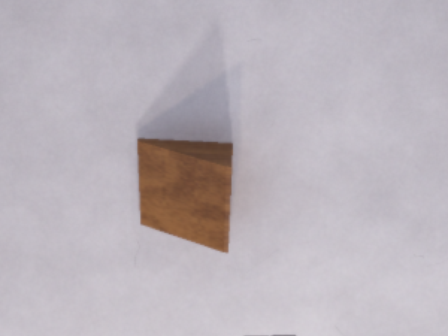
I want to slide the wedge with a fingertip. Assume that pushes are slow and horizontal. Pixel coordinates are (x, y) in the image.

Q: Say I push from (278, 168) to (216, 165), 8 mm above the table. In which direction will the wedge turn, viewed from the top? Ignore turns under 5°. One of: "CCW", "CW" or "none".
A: CCW
